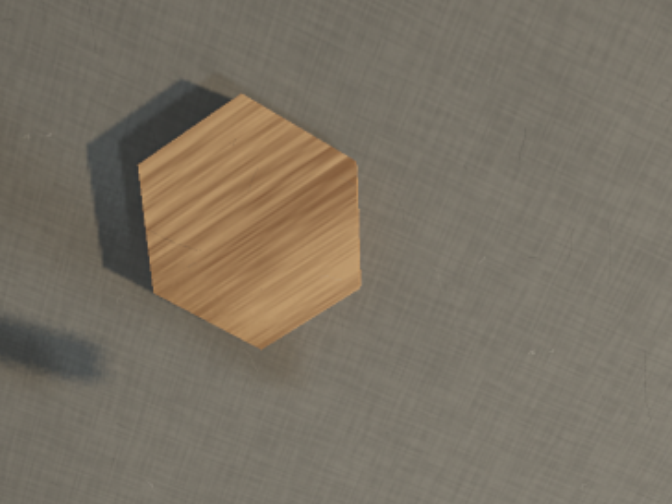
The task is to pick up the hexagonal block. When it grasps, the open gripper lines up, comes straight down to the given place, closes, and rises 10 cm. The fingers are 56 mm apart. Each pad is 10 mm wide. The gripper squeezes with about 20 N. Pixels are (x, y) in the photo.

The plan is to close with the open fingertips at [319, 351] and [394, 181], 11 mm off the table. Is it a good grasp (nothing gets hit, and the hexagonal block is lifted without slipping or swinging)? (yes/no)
no
